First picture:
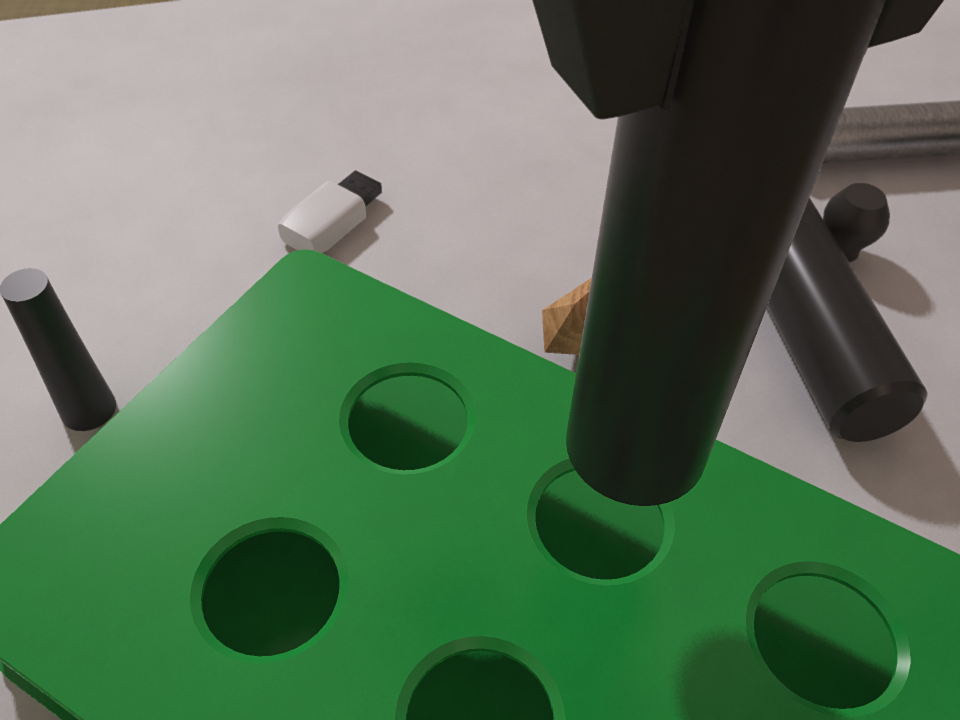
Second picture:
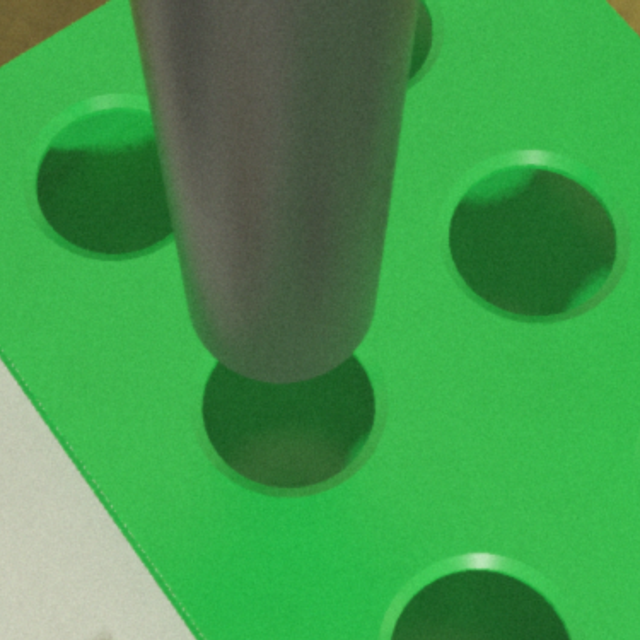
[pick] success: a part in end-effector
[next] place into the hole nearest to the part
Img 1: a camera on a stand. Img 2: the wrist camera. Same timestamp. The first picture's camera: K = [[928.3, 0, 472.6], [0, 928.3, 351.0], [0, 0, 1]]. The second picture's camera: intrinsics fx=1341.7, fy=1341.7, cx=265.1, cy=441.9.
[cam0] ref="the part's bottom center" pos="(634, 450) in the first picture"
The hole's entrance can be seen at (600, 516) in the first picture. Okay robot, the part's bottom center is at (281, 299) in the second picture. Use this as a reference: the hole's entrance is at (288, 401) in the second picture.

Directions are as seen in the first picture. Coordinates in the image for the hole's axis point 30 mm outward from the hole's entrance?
(618, 441)

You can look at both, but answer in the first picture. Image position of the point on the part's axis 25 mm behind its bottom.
(655, 370)

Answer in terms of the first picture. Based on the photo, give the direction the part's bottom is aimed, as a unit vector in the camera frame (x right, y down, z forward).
[-0.01, 0.63, 0.77]

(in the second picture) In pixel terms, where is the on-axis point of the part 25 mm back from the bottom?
(279, 219)

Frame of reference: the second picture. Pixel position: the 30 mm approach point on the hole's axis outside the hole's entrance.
(287, 332)

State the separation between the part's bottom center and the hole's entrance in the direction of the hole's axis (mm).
32

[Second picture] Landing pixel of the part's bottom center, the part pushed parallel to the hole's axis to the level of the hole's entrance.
(283, 378)

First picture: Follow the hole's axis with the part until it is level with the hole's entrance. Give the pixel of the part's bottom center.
(612, 530)

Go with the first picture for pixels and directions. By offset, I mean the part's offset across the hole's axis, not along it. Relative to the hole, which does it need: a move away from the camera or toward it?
away
